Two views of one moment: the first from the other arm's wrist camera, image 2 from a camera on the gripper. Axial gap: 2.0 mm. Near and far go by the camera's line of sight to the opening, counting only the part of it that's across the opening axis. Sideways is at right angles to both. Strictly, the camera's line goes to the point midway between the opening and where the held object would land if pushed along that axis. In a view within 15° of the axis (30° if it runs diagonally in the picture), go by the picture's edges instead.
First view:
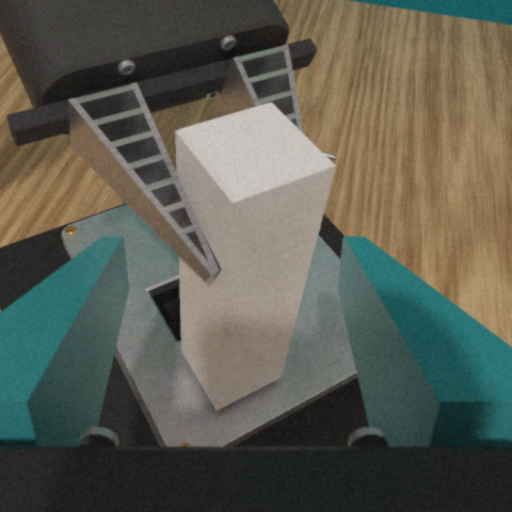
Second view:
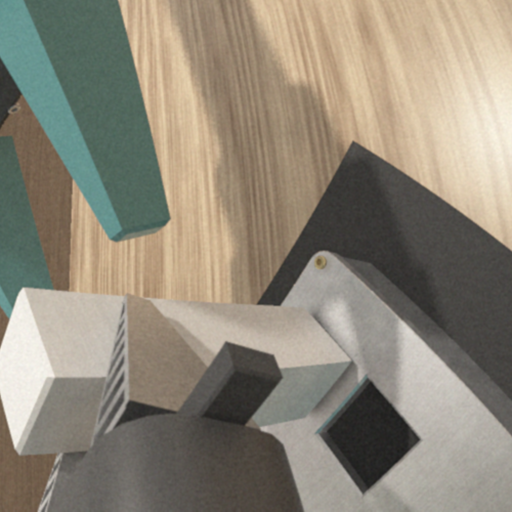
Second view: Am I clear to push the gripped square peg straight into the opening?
No. Move the gripped square peg 32.4 mm toward the bottom of the picture and 20.7 mm to the near side. Then slide it straight in.
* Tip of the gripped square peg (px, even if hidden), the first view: (230, 365)
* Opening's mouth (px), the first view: (192, 300)
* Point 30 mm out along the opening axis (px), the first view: (191, 259)
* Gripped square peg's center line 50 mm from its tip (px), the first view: (238, 294)
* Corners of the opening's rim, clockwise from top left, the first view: (147, 289), (206, 265), (238, 312), (177, 340)
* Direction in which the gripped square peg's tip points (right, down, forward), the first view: [-0.06, 0.64, 0.76]
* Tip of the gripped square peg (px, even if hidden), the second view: (307, 362)
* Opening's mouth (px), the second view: (365, 437)
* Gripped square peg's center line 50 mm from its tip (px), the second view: (214, 369)
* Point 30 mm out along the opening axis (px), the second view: (319, 452)
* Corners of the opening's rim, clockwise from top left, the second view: (366, 377), (419, 440), (361, 495), (316, 434)
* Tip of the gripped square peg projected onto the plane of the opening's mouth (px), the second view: (310, 362)
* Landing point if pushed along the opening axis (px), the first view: (230, 367)
